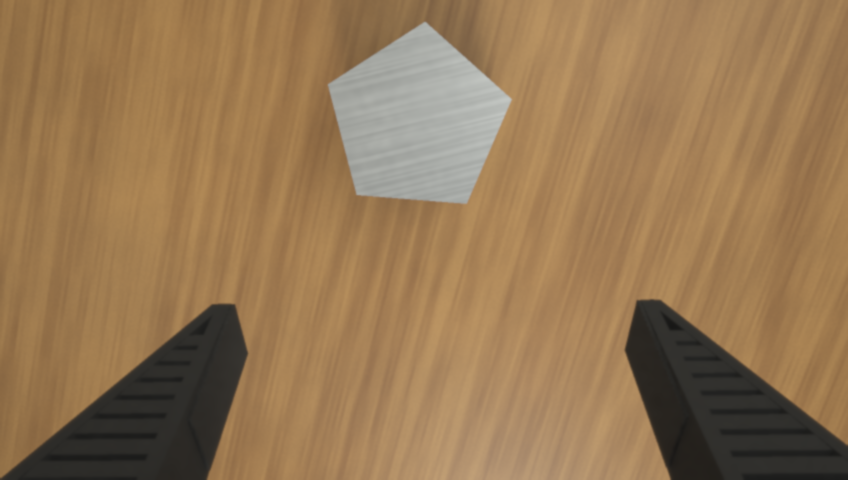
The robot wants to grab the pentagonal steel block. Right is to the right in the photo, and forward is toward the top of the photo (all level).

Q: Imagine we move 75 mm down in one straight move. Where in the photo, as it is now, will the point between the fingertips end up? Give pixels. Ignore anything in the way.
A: [434, 247]

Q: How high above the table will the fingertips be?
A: 27 mm

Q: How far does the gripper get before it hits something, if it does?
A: All the way
